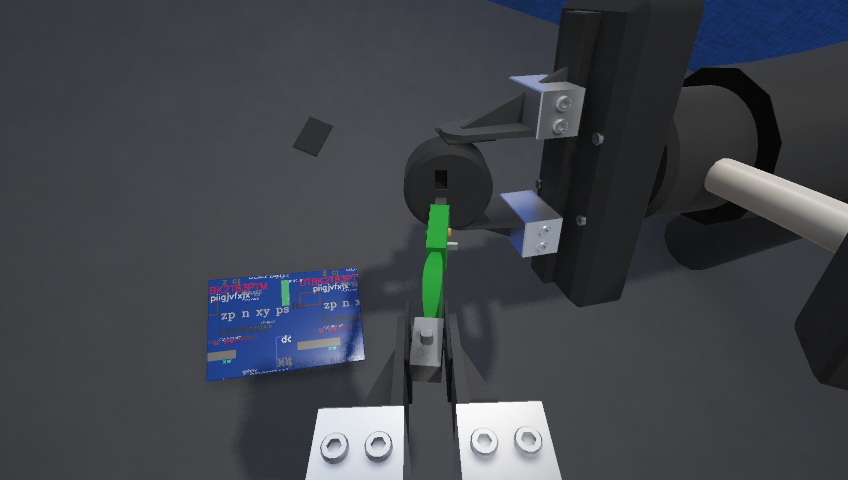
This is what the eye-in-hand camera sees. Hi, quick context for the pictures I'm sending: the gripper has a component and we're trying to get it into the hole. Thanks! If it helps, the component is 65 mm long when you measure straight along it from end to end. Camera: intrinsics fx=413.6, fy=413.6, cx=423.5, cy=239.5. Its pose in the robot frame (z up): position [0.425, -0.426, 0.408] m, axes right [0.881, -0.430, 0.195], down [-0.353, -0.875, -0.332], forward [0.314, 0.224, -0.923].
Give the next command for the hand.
Swing the component's back end 8 degrees right and 15 degrees toward the camera, pivoting on its tip. Shift the component 1.1 mm right and 6.8 mm toward the camera. Then slide it straight in.

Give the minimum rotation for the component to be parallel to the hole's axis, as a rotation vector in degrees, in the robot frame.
[-14, 11, 2]

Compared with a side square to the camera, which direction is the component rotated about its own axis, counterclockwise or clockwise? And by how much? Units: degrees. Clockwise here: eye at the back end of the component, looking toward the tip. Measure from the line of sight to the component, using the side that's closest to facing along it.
4 degrees counterclockwise

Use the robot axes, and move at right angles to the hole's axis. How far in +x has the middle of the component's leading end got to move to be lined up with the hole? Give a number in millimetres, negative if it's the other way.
1.1

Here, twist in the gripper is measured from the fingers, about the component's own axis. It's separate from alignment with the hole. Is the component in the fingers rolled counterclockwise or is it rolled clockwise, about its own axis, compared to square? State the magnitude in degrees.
1 degree counterclockwise

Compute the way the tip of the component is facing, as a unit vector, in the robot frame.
[0.55, 0.76, -0.36]

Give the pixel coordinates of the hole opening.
[441, 180]

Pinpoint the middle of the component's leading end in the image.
[441, 204]

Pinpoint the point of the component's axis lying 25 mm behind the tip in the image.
[436, 256]

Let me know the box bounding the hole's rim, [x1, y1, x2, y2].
[435, 170, 447, 189]

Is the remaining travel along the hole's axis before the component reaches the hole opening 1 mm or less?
No

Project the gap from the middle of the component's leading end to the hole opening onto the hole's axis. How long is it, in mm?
6.2 mm

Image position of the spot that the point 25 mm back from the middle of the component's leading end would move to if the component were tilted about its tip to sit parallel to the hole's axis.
[445, 240]

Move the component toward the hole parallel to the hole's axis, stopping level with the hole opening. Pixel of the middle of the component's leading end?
[440, 197]
